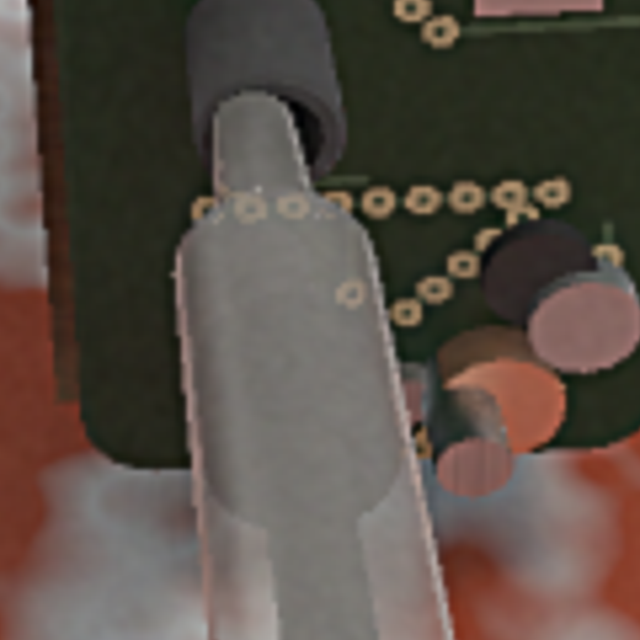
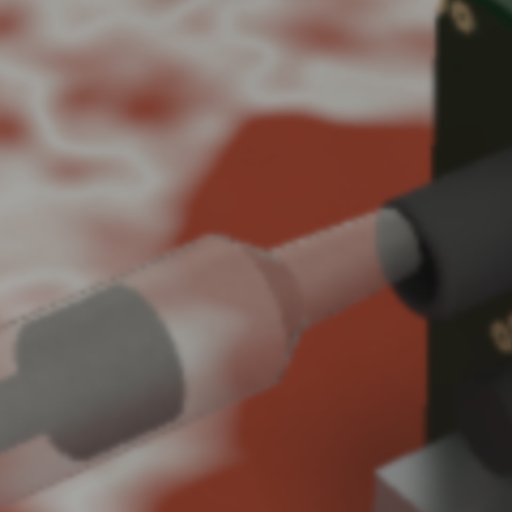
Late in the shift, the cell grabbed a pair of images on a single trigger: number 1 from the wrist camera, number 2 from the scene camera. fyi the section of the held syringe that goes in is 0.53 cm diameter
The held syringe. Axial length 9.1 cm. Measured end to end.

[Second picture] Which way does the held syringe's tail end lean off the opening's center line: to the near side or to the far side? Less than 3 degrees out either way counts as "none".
none
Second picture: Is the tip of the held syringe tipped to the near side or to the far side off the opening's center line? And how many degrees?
0 degrees
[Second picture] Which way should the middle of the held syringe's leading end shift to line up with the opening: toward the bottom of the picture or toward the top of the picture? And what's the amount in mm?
1.5 mm down
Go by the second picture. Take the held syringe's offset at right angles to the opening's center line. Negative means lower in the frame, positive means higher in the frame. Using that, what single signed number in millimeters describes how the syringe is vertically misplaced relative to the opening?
+1.5 mm
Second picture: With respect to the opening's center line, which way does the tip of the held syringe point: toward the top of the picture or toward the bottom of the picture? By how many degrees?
0 degrees
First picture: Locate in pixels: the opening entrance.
(271, 139)
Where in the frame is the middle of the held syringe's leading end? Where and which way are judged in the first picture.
(252, 124)
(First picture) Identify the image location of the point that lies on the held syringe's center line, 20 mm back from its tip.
(291, 383)
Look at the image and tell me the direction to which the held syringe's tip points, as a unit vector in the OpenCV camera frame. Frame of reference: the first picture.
[0.00, -0.46, 0.89]
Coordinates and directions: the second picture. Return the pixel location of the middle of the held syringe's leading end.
(398, 240)
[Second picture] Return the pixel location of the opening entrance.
(410, 262)
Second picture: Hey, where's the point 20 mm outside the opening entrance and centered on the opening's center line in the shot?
(138, 383)
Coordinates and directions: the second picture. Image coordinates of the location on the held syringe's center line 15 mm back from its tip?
(196, 329)
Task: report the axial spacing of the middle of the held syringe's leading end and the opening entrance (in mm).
0.2
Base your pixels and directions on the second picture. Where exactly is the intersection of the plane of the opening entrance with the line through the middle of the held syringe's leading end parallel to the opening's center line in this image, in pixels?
(400, 239)
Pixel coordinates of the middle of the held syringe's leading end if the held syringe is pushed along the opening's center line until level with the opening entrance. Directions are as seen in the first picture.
(252, 123)
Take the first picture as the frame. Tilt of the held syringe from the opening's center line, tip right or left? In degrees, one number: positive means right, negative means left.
0
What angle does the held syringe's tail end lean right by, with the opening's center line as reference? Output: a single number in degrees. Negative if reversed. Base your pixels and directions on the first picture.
0
